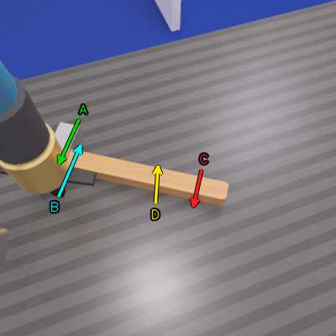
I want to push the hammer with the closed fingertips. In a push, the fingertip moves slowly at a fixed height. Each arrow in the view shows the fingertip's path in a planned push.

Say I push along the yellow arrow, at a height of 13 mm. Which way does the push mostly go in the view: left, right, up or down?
up

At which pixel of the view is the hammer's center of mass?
(70, 157)

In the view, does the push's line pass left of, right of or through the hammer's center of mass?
Right of it

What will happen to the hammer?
It slides, and turns counterclockwise by about 15° (seen from above).
